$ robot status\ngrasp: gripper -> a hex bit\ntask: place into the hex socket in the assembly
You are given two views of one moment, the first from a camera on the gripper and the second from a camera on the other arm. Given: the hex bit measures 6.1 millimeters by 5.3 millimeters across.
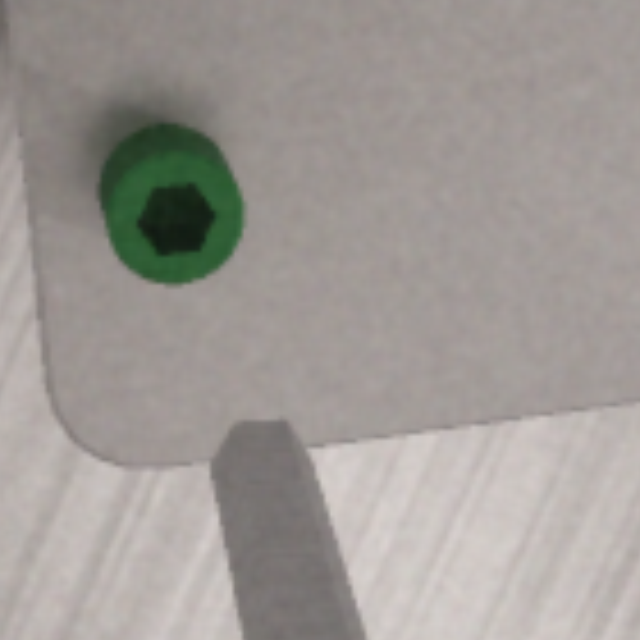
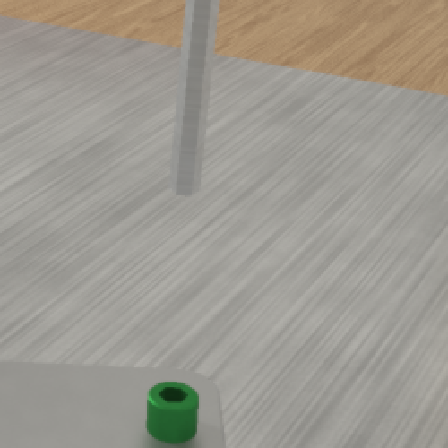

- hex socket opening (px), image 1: [176, 219]
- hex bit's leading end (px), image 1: [260, 461]
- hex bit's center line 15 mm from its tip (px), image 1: [287, 570]
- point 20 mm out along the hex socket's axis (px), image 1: [206, 306]
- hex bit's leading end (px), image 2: [183, 190]
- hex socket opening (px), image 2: [173, 394]
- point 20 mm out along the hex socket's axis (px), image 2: [177, 311]
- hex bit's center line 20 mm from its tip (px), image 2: [193, 95]
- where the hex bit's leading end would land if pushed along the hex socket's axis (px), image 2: [173, 394]
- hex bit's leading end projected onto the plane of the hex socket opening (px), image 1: [176, 219]

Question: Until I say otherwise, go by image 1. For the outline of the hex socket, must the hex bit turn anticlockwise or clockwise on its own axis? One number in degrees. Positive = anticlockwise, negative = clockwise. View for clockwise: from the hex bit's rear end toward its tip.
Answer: 4

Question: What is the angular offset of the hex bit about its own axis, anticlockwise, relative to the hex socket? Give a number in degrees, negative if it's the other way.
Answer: -4

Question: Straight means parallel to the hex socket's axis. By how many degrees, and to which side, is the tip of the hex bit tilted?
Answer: 2° to the right

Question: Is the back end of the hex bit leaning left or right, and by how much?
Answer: Left, 2°
